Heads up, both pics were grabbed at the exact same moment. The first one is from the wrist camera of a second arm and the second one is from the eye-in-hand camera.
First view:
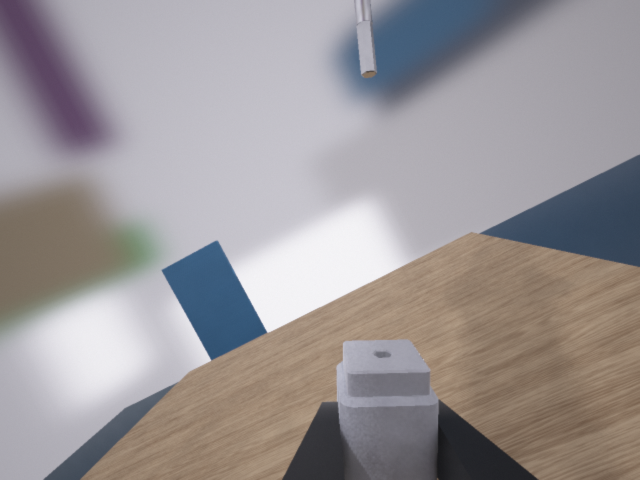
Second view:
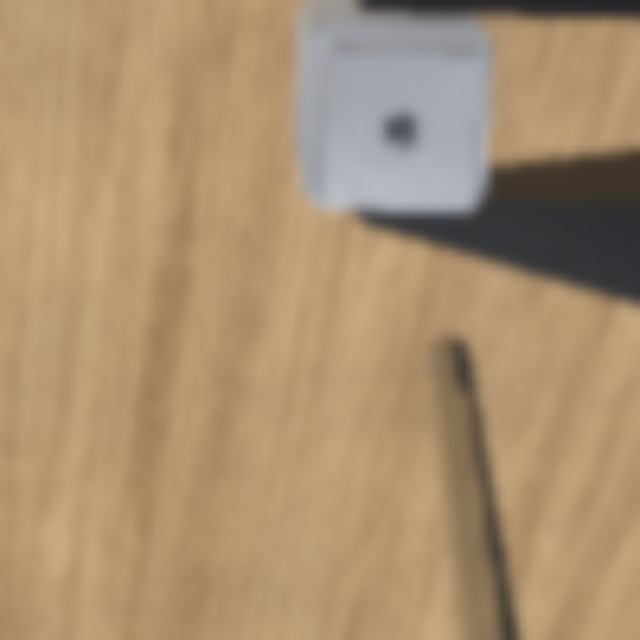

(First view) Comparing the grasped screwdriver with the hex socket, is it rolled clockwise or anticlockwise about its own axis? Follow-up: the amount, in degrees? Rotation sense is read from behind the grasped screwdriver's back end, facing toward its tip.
Hard to tell from this view: probably between 22° clockwise and 7° anticlockwise. A closer look or another angle would help.

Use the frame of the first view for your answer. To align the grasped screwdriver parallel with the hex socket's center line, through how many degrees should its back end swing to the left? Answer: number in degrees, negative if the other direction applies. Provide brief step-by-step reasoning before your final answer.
Tip at (369, 75)
10 mm back along its center line: (364, 25)
If it were straight, that would be at (368, 23)
The difference has a component of 4.5 px to the left
At about 4.99 px/mm, that's 4.5 / 4.99 = 0.9 mm
Its back end leans asin(0.9 / 10) = 5° that way, so its tip points to the right
=> -5

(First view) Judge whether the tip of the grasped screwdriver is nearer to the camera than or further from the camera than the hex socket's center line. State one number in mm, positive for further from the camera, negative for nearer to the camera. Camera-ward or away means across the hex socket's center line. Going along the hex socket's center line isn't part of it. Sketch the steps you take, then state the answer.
The first view: tip at (369, 75), hex socket at (382, 353)
The second view: tip at (448, 352), hex socket at (402, 132)
Let g be the gap along the axis, d the offset away from the first view's camera, and s the offset to the right in the first view
s ≈ -2.6 mm
In the first view it looks 53.5 mm out along the axis: 0.92 g + 0.4 d + 0.01 s = 53.5
In the second view it looks -3.1 mm across the axis (right is positive): -0.83 d + 0.56 s = -3.1
Solving: g = 57.3 mm, d = 2.0 mm
=> +2.0

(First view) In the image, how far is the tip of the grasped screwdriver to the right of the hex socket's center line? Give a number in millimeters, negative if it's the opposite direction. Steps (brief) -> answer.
Tip at (369, 75), hex socket at (382, 353)
Gap along the axis ≈ 57.6 mm
Pushed straight in, it lands at (370, 349)
Its miss has a component of 12.2 px to the left
Scale that way ≈ 4.72 px/mm
Offset = 12.2 / 4.72 = 2.6 mm
=> -2.6
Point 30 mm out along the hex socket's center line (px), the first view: (382, 210)
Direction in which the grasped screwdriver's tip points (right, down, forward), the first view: [0.10, 0.99, 0.02]
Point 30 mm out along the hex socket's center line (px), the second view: (438, 216)
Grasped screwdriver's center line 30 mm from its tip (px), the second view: (478, 564)
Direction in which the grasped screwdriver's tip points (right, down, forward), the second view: [0.06, -0.36, 0.93]
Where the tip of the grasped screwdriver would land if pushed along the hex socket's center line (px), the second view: (377, 153)
